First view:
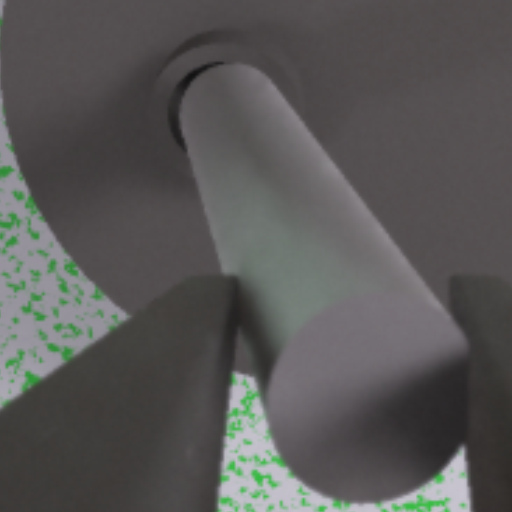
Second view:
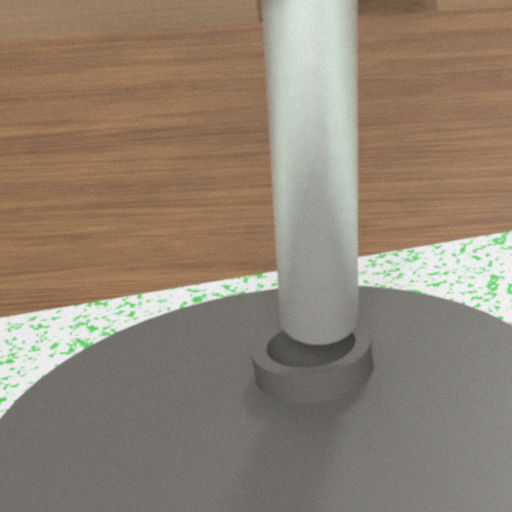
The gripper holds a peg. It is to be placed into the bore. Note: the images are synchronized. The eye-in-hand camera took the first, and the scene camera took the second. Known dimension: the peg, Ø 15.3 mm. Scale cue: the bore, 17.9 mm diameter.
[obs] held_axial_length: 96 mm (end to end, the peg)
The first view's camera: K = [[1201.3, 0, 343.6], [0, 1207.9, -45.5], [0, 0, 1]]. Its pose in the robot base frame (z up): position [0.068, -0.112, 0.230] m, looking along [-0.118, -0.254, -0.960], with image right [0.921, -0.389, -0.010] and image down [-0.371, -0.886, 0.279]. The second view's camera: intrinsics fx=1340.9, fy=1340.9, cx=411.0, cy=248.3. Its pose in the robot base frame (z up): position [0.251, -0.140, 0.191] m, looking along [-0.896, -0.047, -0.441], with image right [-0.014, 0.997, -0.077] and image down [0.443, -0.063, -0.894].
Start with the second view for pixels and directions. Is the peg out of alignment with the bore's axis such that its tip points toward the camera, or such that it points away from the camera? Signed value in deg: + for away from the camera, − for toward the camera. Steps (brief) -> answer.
If it were straight, the peg would be seen about 61° from end-on
It's seen about 45° from end-on
Its tail end leans 61 - 45 = 16° toward the camera, so its tip points away from the camera
Final answer: +16
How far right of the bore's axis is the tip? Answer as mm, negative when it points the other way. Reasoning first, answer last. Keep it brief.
Tip at (319, 316), bore at (311, 344)
Gap along the axis ≈ 7.9 mm
Pushed straight in, it lands at (323, 351)
Its miss has a component of 11.4 px right
Scale that way ≈ 5.05 px/mm
Offset = 11.4 / 5.05 = 2.3 mm
Final answer: +2.3
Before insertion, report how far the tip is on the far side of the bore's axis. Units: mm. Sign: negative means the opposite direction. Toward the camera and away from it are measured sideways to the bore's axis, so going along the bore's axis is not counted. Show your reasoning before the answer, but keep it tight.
The second view: tip at (319, 316), bore at (311, 344)
The first view: tip at (231, 114), bore at (225, 115)
Let g be the gap along the axis, d the offset away from the second view's camera, and s the offset to the right in the second view
s ≈ 2.3 mm
In the second view it looks 5.1 mm out along the axis: 0.87 g + 0.5 d = 5.1
In the first view it looks 0.8 mm across the axis (right is positive): -0.7 d - 0.72 s = 0.8
Solving: g = 7.9 mm, d = -3.5 mm
Final answer: -3.5
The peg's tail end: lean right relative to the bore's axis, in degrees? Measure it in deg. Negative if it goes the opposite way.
+4
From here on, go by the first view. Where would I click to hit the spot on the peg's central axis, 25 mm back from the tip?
(251, 155)
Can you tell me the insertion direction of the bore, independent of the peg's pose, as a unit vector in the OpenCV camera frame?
[0.01, -0.28, 0.96]
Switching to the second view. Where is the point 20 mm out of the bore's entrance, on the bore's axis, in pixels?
(299, 254)
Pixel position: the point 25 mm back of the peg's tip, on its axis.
(316, 219)
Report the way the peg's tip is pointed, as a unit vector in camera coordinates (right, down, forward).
[-0.02, 0.74, 0.67]
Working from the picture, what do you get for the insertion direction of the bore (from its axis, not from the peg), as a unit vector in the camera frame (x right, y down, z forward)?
[0.08, 0.89, 0.44]
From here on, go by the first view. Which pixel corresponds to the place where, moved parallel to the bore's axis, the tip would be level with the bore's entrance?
(236, 93)
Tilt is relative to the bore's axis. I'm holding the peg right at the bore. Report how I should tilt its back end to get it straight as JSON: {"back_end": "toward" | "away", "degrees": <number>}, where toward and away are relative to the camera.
{"back_end": "away", "degrees": 14}
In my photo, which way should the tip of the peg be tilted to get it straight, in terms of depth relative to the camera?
Toward the camera
